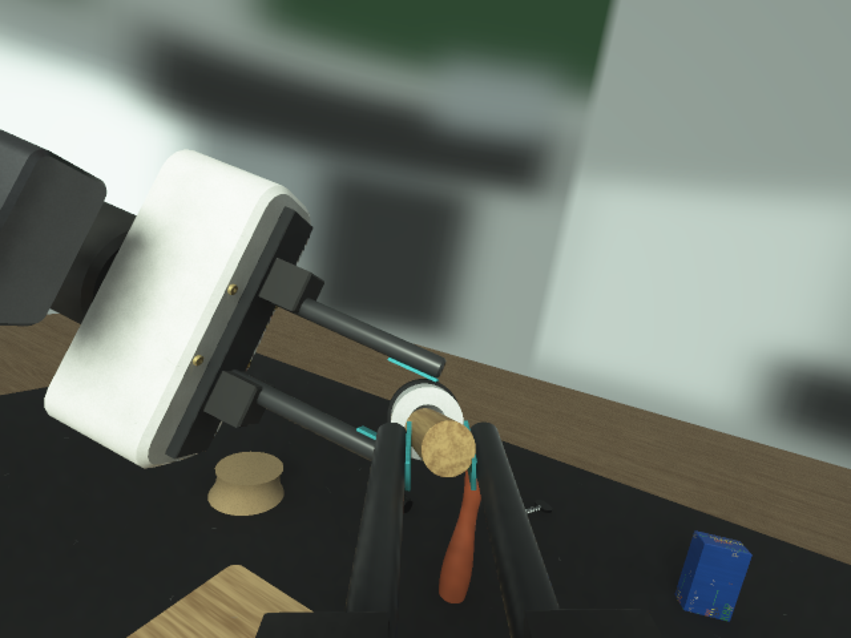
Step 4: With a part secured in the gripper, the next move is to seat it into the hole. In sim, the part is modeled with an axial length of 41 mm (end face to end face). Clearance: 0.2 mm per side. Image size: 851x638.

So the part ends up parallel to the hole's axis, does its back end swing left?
Yes

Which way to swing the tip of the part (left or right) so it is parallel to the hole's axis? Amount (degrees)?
Right, 4°

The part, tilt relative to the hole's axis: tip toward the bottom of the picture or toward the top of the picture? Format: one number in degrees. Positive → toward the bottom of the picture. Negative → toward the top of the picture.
4

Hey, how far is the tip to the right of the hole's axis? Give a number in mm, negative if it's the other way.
-2.3

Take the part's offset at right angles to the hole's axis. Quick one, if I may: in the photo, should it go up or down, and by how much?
Down, 1.1 mm

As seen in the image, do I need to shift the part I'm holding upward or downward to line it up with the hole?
downward
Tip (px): (425, 429)
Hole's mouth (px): (427, 423)
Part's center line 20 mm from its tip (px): (434, 437)
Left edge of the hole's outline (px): (408, 424)
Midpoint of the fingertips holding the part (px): (437, 433)
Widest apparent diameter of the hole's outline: 39 px
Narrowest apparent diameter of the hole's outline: 38 px
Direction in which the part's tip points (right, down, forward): [-0.16, 0.12, 0.98]

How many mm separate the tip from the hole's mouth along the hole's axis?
Hard to tell when looking along the axis: probably 2 to 21 mm. A look from the side would settle it.
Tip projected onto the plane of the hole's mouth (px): (421, 421)
